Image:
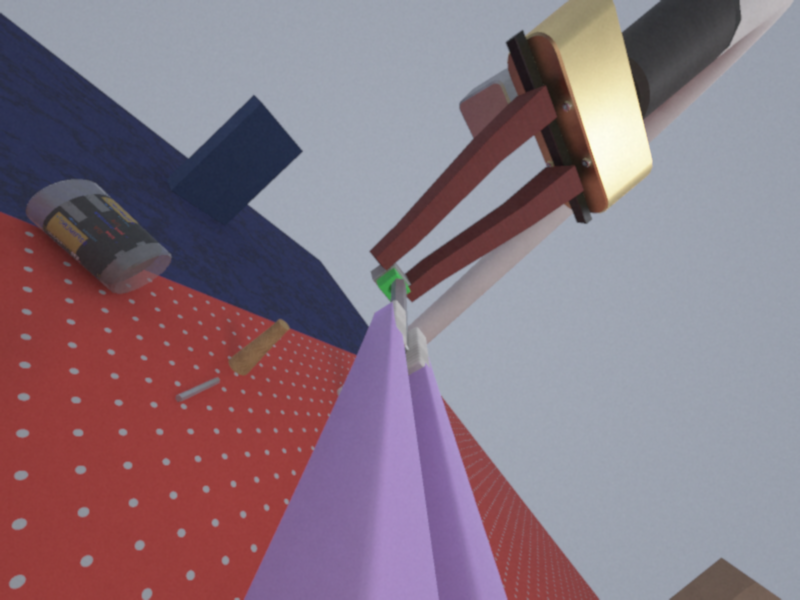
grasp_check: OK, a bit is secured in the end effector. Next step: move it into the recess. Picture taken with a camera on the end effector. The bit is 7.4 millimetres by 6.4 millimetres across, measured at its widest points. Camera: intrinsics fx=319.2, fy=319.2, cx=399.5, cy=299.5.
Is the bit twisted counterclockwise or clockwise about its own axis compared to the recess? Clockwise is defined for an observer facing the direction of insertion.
Clockwise
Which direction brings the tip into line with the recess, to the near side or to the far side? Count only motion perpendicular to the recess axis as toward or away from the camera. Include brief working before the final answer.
Tip at (398, 284), recess at (394, 289)
Gap along the axis ≈ 8.1 mm
Pushed straight in, it lands at (396, 278)
Its miss has a component of 10.0 px to the near side
Scale that way ≈ 1.69 px/mm
Offset = 10.0 / 1.69 = 5.9 mm
Answer: Far side
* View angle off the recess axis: 26°
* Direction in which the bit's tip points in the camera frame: [0.00, -0.43, 0.91]
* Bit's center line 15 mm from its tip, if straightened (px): (404, 296)
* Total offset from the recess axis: 6.8 mm
